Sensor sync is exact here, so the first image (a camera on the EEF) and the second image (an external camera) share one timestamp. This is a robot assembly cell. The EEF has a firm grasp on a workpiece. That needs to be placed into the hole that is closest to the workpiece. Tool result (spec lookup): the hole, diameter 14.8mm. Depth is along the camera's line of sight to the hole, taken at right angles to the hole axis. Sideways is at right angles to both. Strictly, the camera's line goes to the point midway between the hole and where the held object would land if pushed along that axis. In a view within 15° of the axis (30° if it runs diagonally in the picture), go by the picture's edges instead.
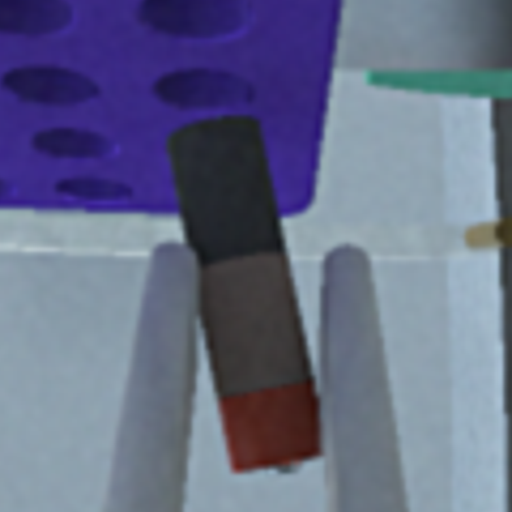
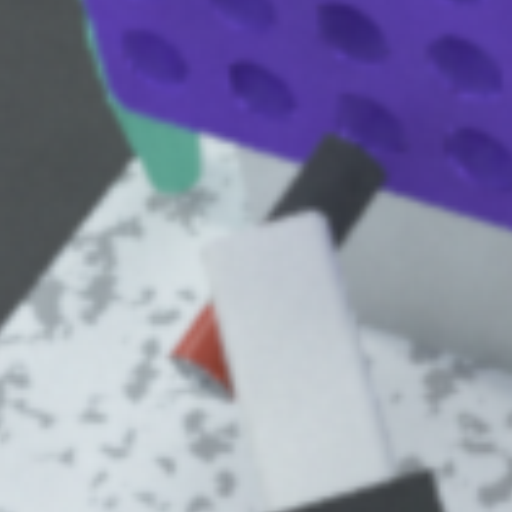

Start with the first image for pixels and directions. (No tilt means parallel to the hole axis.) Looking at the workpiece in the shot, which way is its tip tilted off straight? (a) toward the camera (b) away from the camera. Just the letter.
a

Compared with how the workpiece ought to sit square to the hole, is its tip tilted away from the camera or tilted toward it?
Toward it

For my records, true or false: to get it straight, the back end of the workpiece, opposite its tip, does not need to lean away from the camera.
True

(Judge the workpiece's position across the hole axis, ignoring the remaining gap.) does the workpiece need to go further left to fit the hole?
yes

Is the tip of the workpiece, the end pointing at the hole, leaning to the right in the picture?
No

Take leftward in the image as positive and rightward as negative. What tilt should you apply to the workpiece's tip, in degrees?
-13°
